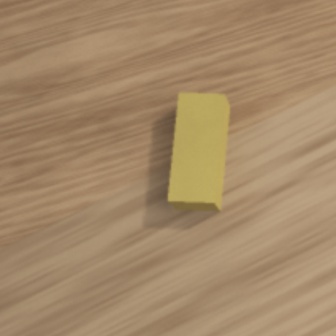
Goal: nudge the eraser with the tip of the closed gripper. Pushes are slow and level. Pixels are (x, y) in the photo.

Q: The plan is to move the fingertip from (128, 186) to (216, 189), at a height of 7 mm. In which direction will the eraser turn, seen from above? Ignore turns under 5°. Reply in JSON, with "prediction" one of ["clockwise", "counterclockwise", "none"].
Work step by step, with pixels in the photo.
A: In the photo, it goes mostly right.
The center of mass is at (199, 151).
The push's line passes below the center of mass.
Pushing right, below the center of mass, turns it counterclockwise.
Answer: {"prediction": "counterclockwise"}
